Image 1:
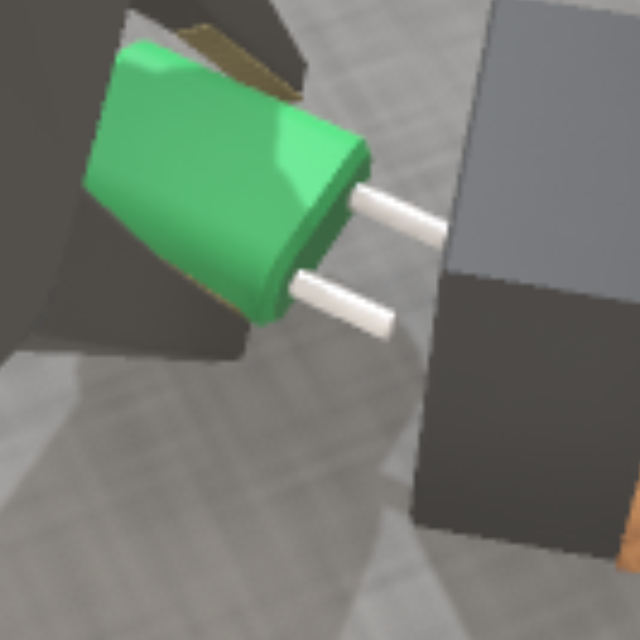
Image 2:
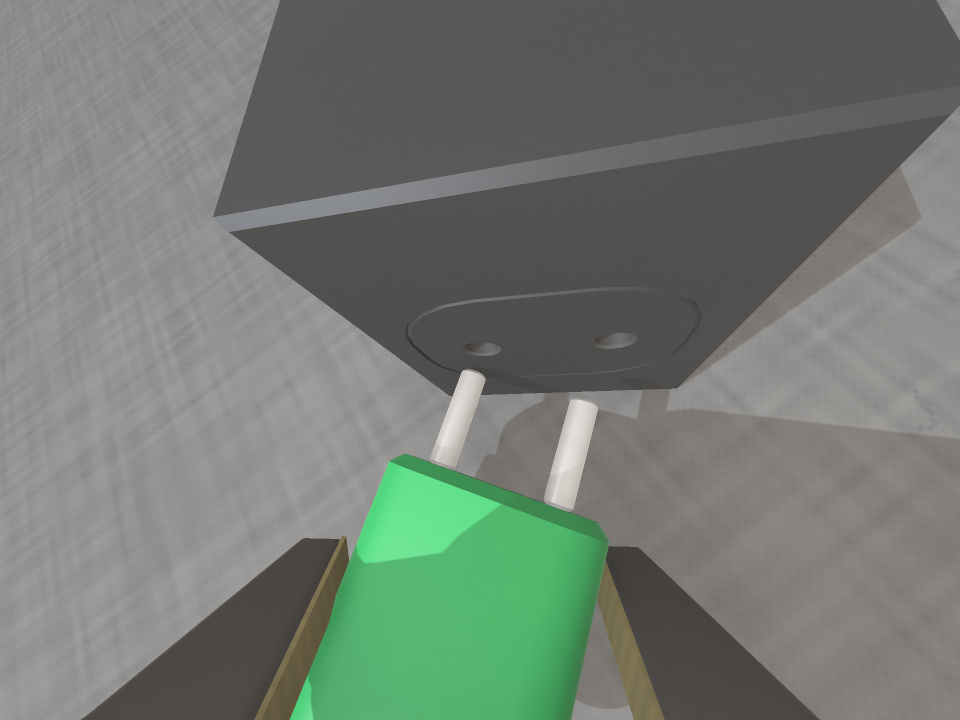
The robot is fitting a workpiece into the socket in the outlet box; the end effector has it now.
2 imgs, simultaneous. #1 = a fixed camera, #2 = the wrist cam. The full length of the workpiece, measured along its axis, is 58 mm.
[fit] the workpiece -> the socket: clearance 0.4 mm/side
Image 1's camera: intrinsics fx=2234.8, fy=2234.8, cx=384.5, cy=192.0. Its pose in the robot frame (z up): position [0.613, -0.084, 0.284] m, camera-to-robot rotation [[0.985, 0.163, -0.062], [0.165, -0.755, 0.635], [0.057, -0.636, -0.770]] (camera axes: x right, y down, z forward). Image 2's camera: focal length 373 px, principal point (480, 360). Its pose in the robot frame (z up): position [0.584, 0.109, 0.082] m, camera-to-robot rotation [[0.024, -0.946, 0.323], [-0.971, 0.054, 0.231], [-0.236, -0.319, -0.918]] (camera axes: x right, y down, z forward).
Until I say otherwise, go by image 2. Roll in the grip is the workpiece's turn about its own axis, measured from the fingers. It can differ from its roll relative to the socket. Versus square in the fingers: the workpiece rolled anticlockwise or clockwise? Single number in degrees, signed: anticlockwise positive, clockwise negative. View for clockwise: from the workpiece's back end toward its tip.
14
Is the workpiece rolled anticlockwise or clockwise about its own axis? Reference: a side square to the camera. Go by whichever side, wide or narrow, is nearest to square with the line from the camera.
Anticlockwise
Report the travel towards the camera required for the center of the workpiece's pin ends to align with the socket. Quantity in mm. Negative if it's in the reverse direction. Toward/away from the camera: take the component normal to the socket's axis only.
9.2
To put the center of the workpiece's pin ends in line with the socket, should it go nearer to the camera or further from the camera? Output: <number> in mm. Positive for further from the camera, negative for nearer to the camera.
-9.2
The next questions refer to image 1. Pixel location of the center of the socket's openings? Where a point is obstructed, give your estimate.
(448, 269)
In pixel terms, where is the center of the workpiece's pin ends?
(423, 282)
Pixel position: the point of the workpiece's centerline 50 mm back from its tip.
(130, 146)
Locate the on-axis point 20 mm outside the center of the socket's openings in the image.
(311, 246)
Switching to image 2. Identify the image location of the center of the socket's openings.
(544, 345)
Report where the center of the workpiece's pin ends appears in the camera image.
(527, 386)
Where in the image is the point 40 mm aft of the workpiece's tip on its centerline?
(443, 657)
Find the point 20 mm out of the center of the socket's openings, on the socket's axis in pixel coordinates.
(549, 491)
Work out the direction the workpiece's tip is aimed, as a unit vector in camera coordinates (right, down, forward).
[0.32, -0.90, 0.28]
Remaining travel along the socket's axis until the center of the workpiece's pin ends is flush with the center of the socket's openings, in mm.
3.7 mm
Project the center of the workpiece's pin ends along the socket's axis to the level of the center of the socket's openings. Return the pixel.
(526, 365)
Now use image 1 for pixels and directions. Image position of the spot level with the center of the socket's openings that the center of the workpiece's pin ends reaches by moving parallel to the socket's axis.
(447, 286)
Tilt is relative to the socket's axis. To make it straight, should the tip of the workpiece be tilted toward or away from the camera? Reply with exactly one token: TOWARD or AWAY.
AWAY
